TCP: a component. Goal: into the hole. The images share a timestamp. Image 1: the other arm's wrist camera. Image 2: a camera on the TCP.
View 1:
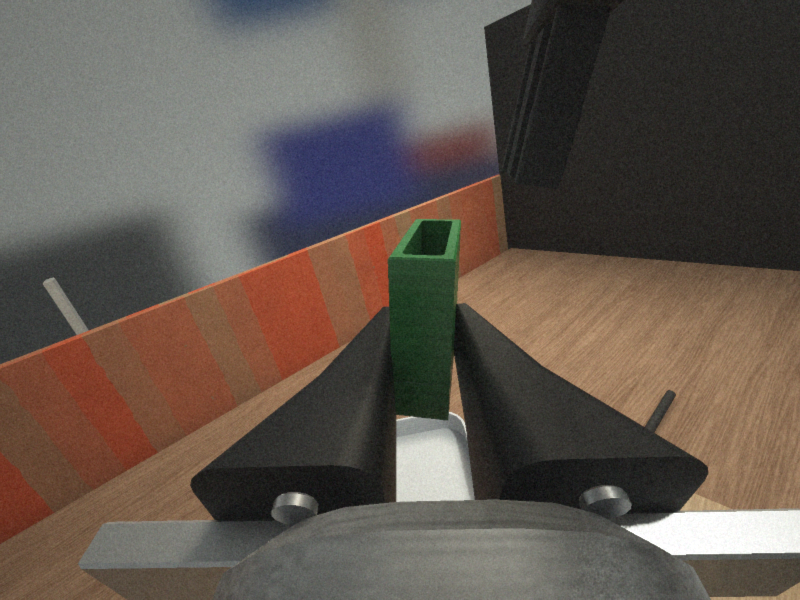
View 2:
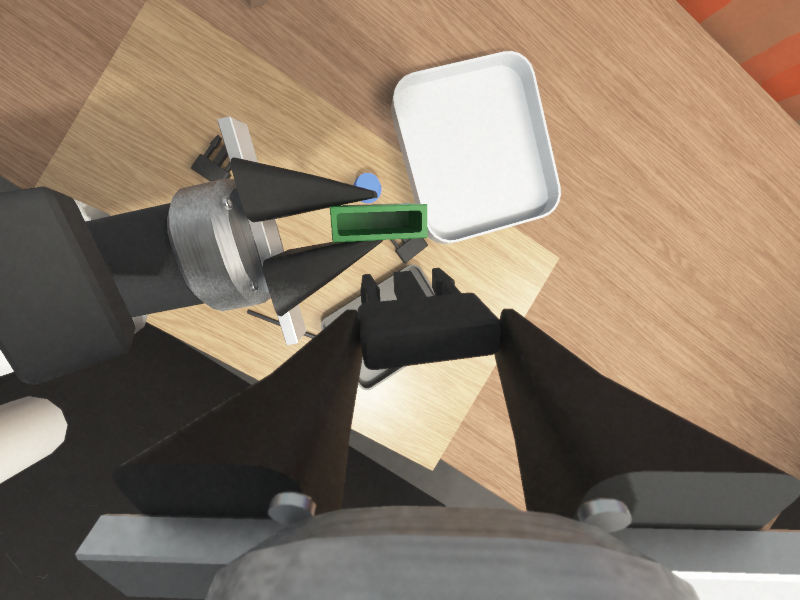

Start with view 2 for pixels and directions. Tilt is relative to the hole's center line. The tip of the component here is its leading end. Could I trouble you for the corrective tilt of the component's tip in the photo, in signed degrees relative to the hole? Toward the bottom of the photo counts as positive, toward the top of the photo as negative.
+8°
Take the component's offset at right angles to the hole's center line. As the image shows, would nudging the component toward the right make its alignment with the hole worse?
Yes
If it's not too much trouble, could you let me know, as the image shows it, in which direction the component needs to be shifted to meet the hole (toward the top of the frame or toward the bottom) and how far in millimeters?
Toward the top of the frame, 20.2 mm
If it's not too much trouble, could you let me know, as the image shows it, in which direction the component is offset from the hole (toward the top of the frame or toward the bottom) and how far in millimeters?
Toward the bottom of the frame, 20.2 mm
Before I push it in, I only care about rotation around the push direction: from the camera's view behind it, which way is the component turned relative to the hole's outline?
Counterclockwise
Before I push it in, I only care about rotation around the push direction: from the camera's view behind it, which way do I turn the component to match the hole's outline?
Clockwise
